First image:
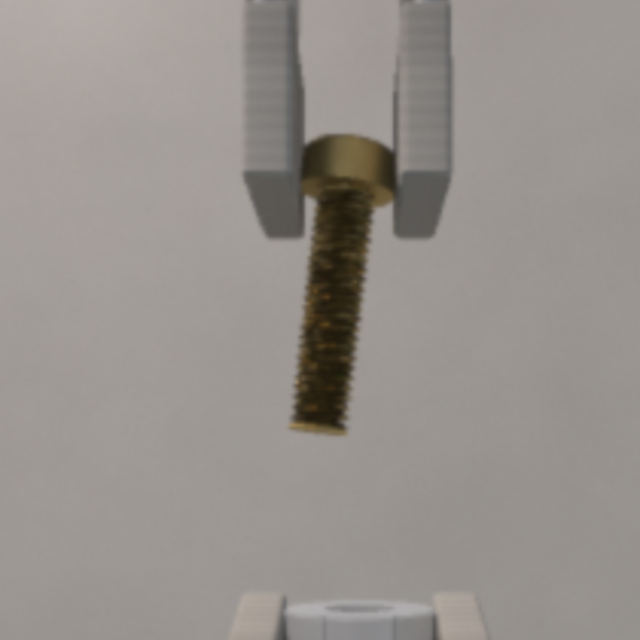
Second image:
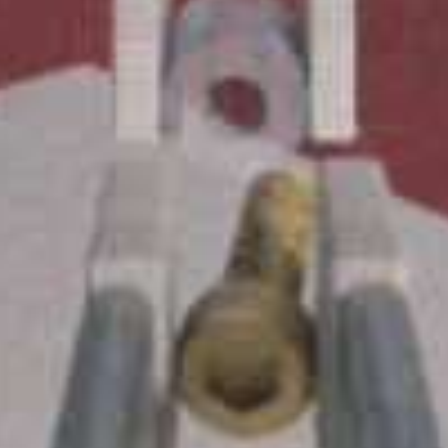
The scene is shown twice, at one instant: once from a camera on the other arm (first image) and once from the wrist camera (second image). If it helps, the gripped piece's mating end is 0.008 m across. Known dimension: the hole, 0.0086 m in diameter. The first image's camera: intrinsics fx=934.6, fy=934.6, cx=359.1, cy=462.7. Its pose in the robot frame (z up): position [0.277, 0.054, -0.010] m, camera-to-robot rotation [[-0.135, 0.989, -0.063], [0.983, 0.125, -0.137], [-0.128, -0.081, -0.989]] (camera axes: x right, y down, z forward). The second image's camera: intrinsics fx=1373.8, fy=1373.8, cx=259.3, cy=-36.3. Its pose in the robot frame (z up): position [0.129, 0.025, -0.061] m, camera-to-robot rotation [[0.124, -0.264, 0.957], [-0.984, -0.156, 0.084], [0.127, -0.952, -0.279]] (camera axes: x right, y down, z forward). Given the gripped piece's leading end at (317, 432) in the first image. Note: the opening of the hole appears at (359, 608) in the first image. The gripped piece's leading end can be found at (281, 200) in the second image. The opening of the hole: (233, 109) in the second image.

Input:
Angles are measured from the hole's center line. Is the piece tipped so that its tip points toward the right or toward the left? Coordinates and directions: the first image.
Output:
Its tip points toward the left.

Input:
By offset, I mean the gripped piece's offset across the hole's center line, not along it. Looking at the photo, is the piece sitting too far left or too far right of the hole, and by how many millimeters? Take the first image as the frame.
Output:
Too far left, 5 mm

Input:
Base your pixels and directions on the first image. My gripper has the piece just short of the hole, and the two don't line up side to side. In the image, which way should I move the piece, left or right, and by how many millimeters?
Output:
Right, 5 mm
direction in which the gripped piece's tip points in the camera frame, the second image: [0.11, -0.24, 0.97]
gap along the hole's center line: 22 mm

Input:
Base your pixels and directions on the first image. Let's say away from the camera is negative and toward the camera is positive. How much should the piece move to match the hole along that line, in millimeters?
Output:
+3 mm

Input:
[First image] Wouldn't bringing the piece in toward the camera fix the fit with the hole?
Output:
Yes
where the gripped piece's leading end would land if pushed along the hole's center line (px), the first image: (317, 606)
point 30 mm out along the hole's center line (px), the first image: (359, 368)
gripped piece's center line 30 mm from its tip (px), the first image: (345, 202)
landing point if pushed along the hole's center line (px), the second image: (276, 128)
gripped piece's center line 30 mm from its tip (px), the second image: (251, 337)
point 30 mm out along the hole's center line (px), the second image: (232, 209)
